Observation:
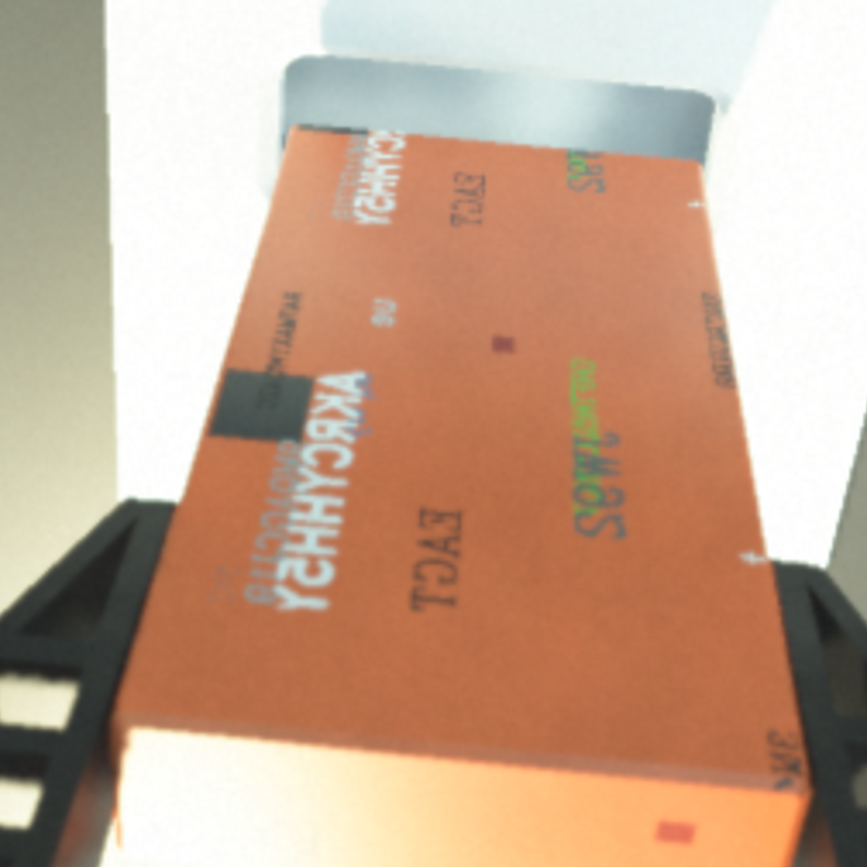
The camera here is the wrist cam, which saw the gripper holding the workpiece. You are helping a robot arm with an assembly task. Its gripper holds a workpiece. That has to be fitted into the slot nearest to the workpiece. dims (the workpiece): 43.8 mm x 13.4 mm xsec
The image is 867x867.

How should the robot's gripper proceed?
Move the workpiece 0.17 cm nearer to the camera. Then guide it straight in.
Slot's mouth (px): x=494, y=153
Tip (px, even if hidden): x=491, y=193
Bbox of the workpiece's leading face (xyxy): [294, 126, 696, 259]
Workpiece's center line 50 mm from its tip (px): x=472, y=491
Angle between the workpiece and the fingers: 0°
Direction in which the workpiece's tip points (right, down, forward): [0.06, -0.50, 0.87]
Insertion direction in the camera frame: [0.06, -0.50, 0.87]
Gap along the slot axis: 0.61 cm
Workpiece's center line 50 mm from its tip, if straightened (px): x=472, y=491
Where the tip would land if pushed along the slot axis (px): x=493, y=167
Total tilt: 0°
